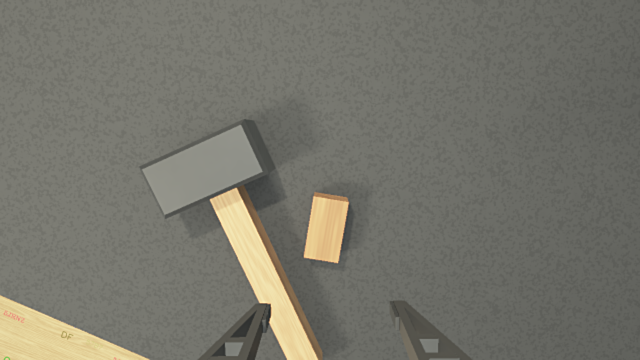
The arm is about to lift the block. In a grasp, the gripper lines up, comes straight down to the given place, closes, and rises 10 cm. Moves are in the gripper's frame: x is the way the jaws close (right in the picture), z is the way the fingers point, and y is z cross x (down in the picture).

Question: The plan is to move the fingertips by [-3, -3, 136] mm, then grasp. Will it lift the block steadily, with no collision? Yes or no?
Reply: Yes
